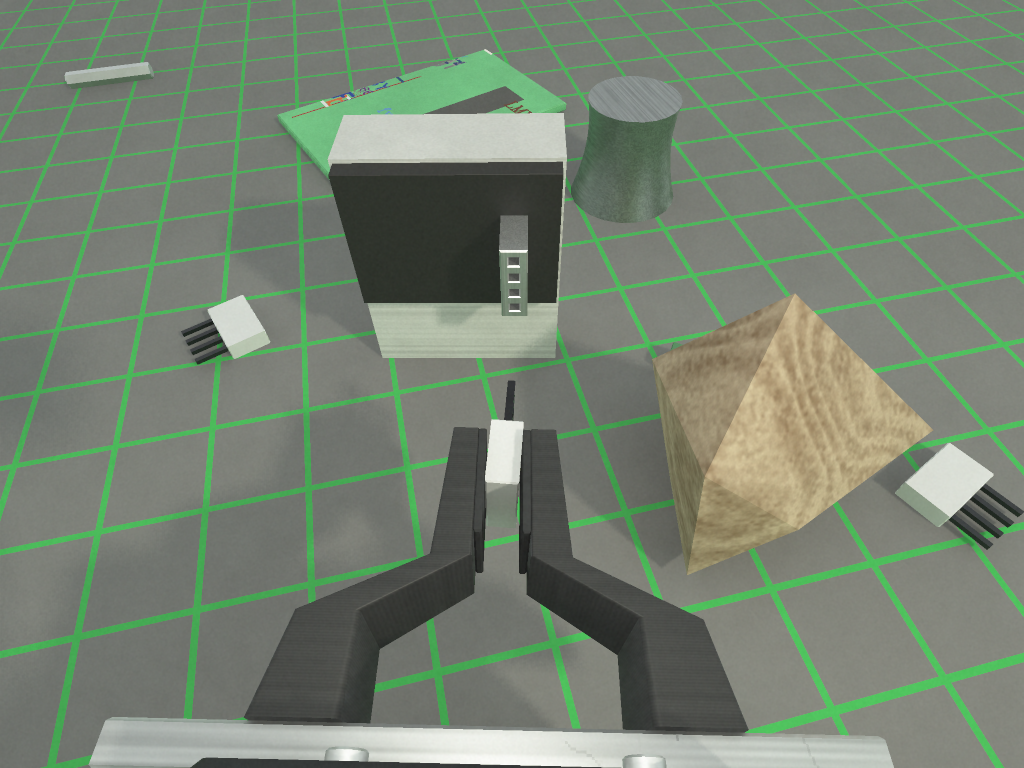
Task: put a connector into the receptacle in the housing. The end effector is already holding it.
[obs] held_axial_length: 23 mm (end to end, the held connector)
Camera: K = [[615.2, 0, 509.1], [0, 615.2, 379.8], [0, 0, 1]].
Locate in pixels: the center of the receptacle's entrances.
[514, 285]

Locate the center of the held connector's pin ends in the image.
[510, 403]

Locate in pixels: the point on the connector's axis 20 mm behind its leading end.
[502, 490]

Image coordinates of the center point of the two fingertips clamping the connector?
[504, 454]

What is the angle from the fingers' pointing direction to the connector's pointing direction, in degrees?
5°

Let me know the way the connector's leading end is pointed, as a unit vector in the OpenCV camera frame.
[0.08, -0.82, 0.57]

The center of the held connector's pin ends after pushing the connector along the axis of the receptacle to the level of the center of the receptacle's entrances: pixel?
[513, 284]

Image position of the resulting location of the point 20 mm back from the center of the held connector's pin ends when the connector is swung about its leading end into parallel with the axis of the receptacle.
[509, 487]

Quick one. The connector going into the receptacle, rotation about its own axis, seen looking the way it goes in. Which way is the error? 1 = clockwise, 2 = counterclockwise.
1

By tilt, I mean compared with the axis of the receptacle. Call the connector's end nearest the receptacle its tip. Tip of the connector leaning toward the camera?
Yes

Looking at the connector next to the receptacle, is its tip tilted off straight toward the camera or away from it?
Its tip is tilted off toward the camera.

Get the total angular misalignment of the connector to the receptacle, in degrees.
5°
